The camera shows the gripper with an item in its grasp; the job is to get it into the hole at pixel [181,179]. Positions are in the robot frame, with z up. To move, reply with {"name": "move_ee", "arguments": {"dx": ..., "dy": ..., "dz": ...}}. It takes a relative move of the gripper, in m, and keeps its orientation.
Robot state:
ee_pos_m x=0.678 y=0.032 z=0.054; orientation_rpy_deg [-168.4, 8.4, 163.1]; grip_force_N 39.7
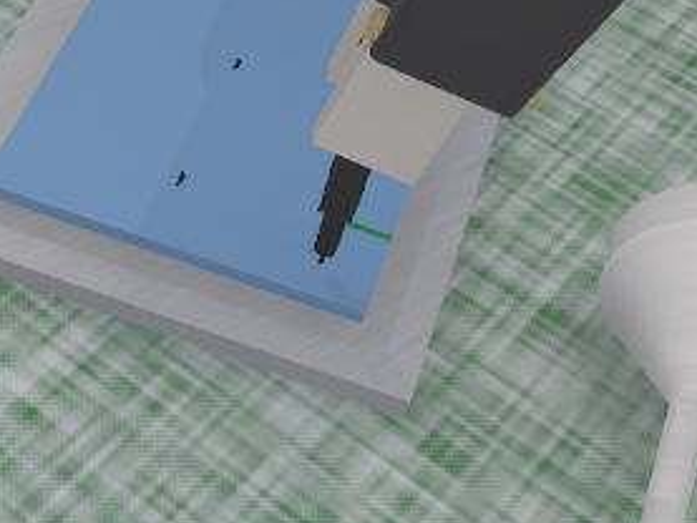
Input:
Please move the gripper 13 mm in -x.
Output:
{"name": "move_ee", "arguments": {"dx": -0.013, "dy": 0.000, "dz": 0.000}}

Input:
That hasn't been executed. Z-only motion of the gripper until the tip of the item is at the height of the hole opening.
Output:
{"name": "move_ee", "arguments": {"dx": 0.000, "dy": 0.000, "dz": -0.002}}
